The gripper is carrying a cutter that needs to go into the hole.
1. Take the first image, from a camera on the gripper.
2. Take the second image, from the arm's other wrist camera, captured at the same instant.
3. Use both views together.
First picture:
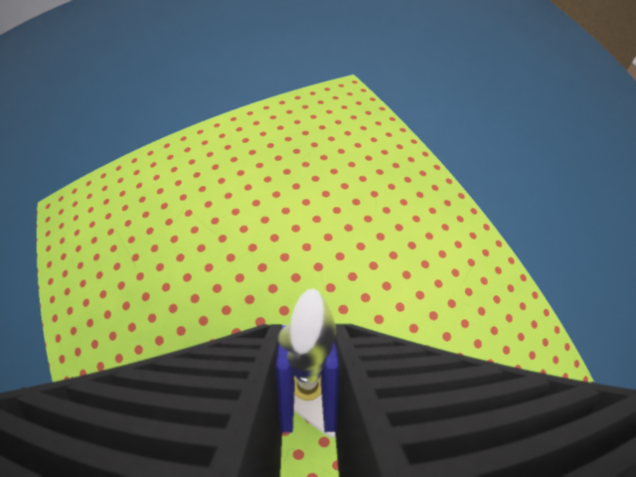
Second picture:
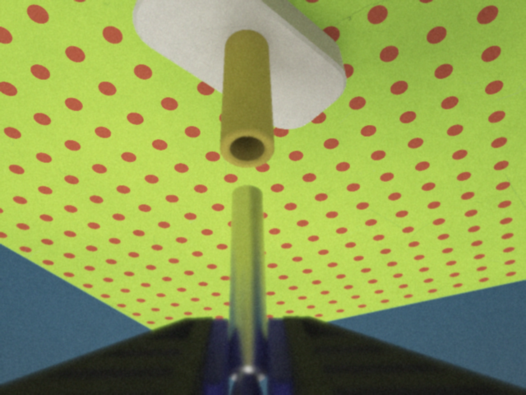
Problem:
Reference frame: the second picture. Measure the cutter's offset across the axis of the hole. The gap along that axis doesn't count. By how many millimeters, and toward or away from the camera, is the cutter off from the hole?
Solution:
1 mm away from the camera.

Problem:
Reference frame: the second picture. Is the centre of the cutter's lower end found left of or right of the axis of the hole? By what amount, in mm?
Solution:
0 mm
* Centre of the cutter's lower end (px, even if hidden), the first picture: [307, 380]
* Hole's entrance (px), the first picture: [307, 384]
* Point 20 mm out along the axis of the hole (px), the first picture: [307, 380]
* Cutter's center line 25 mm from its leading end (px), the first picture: [307, 372]
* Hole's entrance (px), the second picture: [247, 150]
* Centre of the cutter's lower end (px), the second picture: [247, 192]
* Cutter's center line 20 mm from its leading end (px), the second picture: [247, 296]
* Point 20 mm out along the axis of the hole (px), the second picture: [247, 238]
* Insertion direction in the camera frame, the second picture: [-0.03, -0.78, 0.63]
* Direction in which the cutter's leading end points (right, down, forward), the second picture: [-0.03, -0.78, 0.63]
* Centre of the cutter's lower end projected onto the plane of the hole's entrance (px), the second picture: [247, 153]
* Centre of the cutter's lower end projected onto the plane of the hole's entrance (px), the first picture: [307, 382]

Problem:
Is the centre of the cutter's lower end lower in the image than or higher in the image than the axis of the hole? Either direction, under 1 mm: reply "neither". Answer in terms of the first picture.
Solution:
neither

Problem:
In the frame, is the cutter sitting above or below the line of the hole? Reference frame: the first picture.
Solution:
Above
